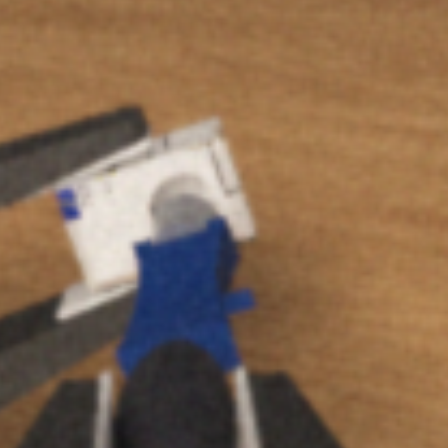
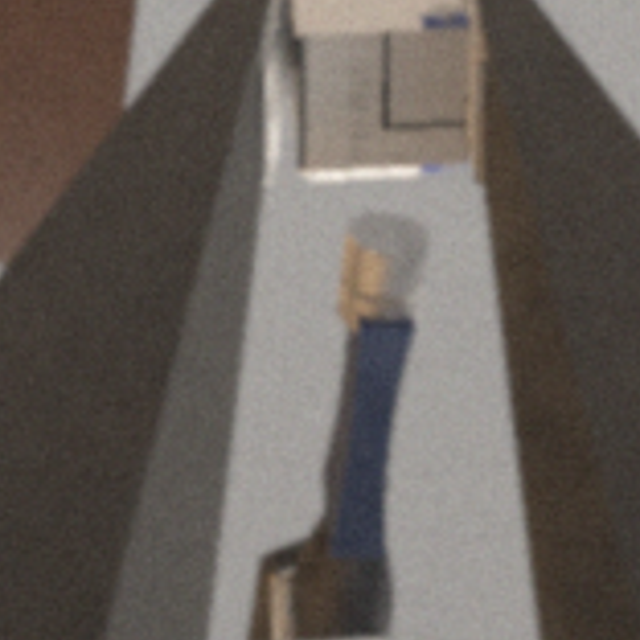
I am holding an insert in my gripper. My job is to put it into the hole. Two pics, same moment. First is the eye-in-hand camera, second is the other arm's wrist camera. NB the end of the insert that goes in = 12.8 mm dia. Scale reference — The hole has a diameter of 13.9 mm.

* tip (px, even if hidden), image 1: (187, 225)
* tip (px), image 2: (388, 233)
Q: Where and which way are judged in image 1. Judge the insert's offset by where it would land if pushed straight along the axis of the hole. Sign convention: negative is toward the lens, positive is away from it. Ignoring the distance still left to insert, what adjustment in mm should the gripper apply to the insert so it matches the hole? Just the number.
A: 3.5
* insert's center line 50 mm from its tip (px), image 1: (178, 370)
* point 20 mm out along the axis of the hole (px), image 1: (186, 236)
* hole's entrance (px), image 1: (184, 207)
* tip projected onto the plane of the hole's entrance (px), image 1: (184, 190)
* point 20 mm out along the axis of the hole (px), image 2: (368, 211)
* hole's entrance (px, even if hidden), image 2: (368, 91)
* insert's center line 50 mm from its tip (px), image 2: (349, 530)
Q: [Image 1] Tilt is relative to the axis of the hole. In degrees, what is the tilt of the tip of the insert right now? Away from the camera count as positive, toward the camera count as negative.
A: -8°
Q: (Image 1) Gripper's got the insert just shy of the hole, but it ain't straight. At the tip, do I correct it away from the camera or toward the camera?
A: Away
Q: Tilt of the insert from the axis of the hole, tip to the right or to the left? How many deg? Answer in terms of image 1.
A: right, 3°
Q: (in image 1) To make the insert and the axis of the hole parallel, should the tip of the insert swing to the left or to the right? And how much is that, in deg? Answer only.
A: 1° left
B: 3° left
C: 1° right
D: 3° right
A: B
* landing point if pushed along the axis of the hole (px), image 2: (390, 86)
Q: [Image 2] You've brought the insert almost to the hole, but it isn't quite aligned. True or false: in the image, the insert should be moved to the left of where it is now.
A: True
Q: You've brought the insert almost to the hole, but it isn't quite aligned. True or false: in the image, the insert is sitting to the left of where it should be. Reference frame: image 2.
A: False
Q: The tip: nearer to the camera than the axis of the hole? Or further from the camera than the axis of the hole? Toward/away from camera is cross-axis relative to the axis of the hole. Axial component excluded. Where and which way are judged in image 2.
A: further
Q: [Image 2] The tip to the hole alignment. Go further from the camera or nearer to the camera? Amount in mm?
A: nearer, 1.4 mm
